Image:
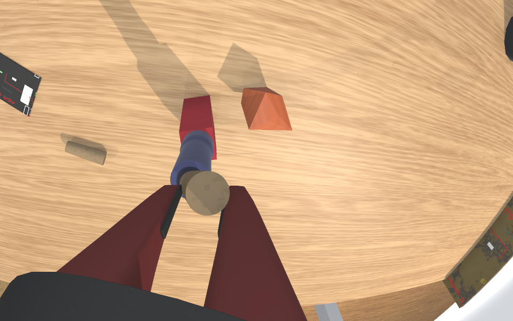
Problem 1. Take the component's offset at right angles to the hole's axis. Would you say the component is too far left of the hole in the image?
No
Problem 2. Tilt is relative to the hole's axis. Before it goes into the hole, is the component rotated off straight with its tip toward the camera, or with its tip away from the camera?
It's rotated with its tip away from the camera.
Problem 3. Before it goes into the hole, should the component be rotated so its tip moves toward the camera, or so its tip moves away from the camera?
It should be rotated so its tip moves toward the camera.
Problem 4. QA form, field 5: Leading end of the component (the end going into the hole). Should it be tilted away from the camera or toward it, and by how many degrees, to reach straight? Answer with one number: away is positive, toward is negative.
-18.5°
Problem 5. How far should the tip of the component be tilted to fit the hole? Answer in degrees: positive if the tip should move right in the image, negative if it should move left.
+7.2°
